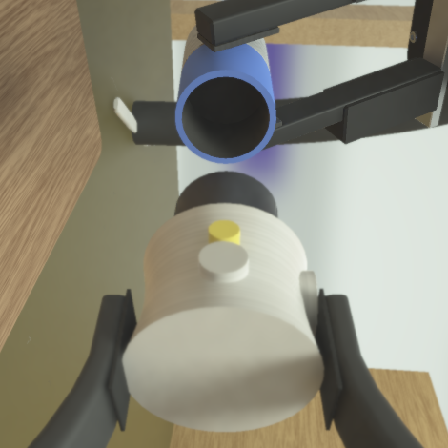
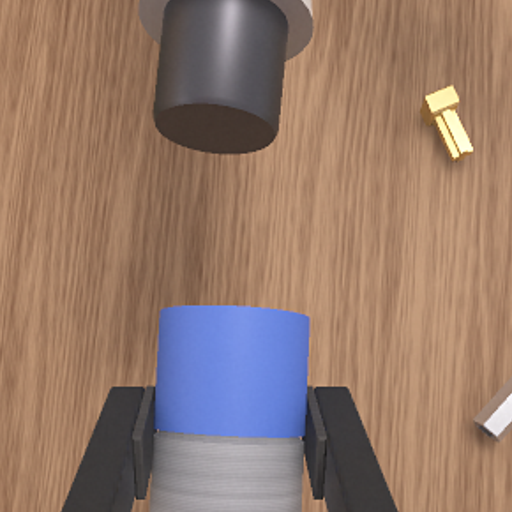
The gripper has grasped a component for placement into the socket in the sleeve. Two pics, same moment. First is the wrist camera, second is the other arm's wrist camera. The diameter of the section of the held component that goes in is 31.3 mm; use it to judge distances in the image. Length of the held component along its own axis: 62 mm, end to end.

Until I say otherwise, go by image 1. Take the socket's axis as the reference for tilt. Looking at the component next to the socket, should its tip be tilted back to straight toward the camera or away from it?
Its tip should be tilted back toward the camera.
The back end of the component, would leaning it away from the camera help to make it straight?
Yes
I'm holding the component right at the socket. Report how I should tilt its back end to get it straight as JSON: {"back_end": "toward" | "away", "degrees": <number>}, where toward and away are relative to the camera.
{"back_end": "away", "degrees": 2.8}
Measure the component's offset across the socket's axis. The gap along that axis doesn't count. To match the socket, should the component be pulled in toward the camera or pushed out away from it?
Pulled in
